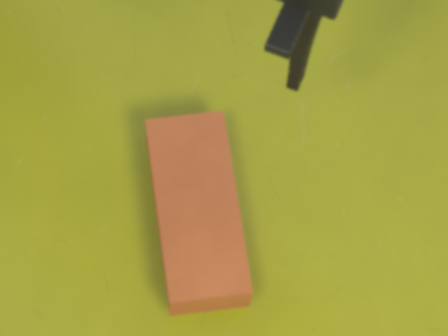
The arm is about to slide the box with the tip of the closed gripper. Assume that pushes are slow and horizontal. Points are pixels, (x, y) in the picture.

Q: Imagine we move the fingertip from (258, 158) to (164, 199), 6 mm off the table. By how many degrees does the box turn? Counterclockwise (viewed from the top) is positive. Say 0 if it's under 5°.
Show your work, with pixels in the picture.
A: In the picture, it goes mostly left.
The center of mass is at (196, 211). Projected to the push's height, it's at (196, 216).
The push's line passes above the center of mass.
Pushing left, above the center of mass, turns it counterclockwise.
Answer: 34
